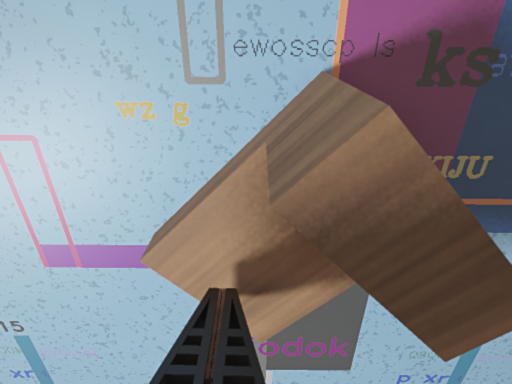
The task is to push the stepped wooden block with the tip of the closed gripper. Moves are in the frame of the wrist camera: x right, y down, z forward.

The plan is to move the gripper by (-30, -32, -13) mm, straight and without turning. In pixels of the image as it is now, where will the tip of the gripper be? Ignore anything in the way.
(115, 209)

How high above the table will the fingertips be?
21 mm

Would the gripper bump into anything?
No.

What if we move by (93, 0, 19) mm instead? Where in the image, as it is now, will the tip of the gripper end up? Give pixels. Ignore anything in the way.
(464, 286)
